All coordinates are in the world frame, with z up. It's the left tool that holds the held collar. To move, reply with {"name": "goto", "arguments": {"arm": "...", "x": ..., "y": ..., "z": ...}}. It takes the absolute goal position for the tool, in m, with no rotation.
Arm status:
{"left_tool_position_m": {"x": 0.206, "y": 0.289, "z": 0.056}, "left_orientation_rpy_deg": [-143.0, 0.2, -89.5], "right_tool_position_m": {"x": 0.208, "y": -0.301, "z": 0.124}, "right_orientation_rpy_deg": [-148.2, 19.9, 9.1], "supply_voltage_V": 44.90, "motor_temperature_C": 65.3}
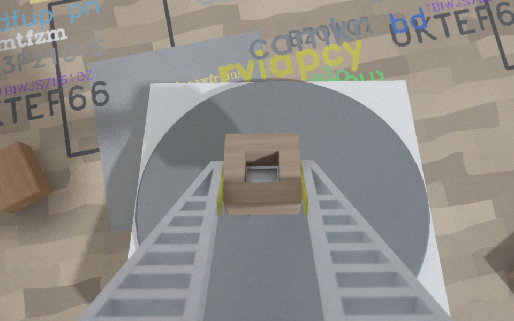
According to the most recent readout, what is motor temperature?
65.3 C
